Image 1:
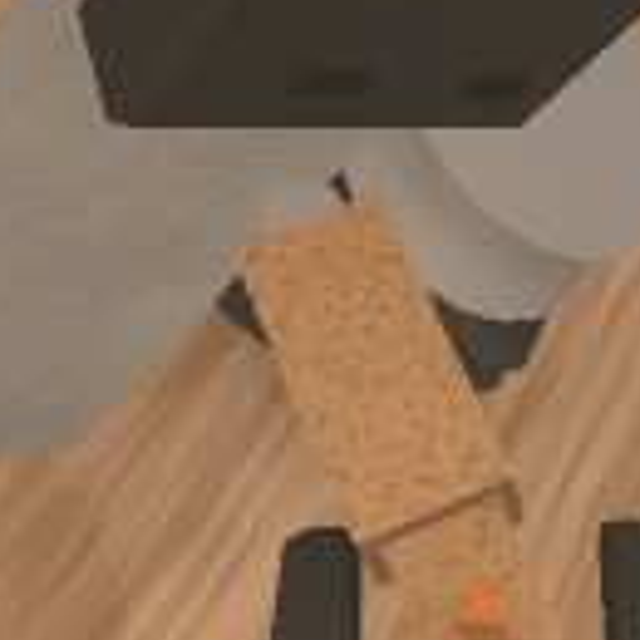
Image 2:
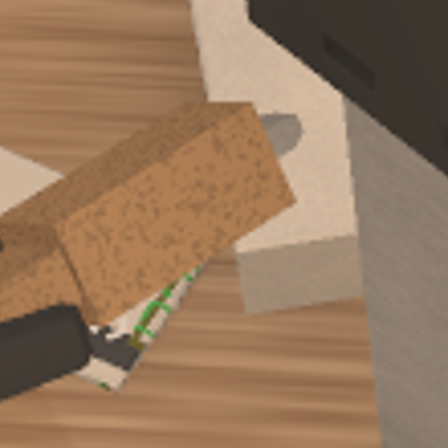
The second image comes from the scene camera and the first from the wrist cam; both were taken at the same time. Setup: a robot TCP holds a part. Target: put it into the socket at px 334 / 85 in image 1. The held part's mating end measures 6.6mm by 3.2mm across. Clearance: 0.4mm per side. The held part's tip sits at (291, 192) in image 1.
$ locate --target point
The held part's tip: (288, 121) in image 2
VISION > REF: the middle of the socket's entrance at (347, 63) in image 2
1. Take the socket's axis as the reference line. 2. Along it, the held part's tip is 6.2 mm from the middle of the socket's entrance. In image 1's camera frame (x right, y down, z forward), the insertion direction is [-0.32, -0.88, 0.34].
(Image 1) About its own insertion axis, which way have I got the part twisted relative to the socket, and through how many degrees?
Counterclockwise, through 38.3 degrees.
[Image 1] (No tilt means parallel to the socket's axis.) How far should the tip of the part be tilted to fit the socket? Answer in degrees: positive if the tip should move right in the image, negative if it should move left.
+4.8°
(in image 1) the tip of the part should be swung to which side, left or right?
right
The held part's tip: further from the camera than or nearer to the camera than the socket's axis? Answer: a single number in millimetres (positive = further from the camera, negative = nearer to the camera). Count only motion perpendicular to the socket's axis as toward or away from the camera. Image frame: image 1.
3.3
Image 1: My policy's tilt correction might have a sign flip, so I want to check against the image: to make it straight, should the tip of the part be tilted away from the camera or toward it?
The tip should be tilted toward the camera.
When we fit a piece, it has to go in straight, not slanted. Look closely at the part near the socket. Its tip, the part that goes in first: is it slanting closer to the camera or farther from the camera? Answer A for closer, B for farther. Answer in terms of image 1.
B
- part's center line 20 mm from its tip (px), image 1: (383, 399)
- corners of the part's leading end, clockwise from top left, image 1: (265, 196), (312, 176), (316, 188), (270, 208)
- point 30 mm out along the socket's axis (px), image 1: (455, 428)
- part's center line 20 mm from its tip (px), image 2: (138, 216)
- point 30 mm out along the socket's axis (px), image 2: (125, 241)
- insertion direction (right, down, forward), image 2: [0.67, -0.62, 0.41]
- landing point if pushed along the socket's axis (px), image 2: (332, 86)
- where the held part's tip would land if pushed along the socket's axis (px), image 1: (269, 126)
